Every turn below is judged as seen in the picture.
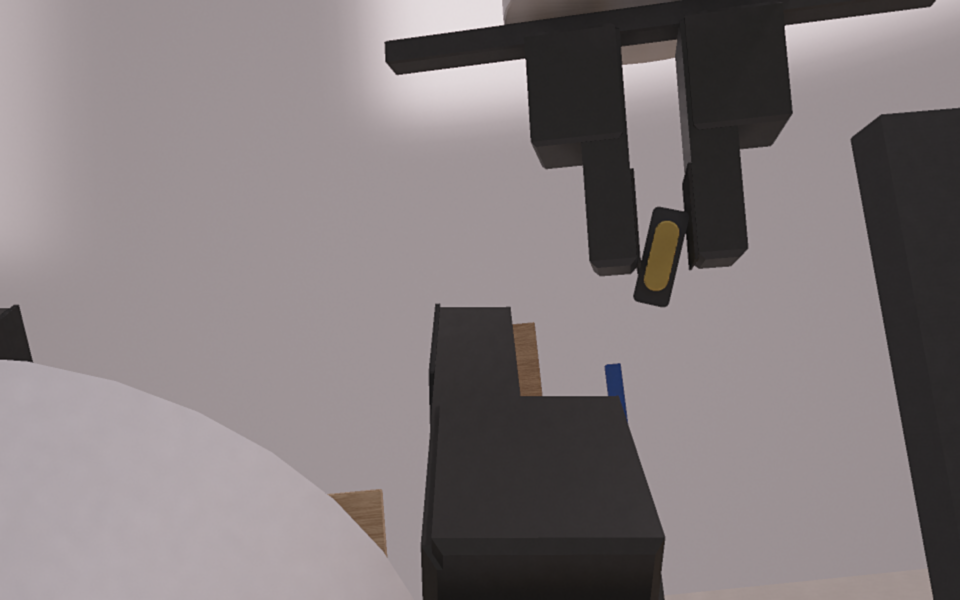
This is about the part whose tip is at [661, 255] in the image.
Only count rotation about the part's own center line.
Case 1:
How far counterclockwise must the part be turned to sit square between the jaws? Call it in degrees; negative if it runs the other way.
17
